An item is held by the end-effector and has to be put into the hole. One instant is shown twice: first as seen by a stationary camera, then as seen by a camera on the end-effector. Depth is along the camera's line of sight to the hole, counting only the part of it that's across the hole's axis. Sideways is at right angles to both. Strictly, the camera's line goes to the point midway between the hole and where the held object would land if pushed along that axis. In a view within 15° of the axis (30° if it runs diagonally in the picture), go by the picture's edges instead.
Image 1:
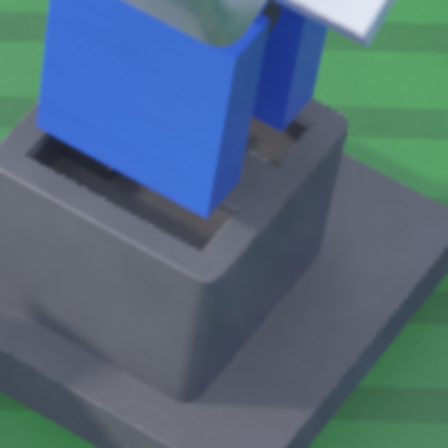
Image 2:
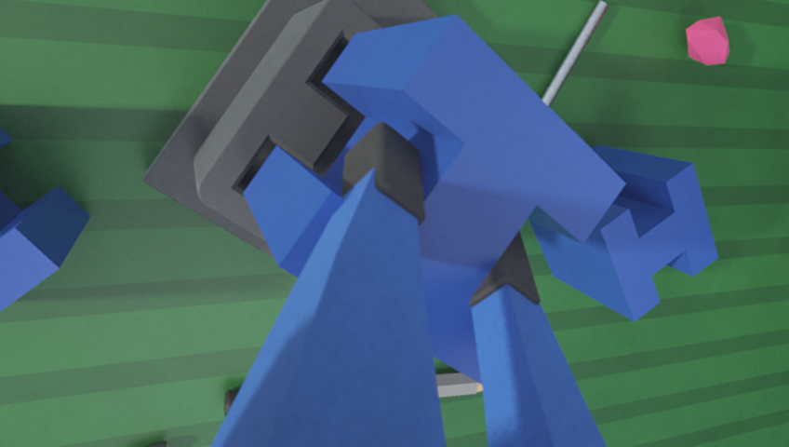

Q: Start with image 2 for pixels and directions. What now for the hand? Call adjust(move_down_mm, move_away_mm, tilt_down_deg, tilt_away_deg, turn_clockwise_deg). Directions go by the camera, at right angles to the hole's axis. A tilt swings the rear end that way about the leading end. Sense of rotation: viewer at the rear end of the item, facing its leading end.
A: adjust(0.2, 0.0, 0, 0, 0)
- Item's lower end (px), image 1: (175, 111)
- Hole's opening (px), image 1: (170, 139)
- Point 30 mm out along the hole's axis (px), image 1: (187, 34)
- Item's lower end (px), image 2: (372, 168)
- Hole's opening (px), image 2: (361, 163)
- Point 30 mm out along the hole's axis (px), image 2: (410, 189)
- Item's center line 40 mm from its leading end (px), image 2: (456, 212)
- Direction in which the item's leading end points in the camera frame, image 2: [-0.35, -0.25, 0.90]
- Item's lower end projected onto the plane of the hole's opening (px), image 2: (361, 162)
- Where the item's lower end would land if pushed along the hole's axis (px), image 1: (170, 138)
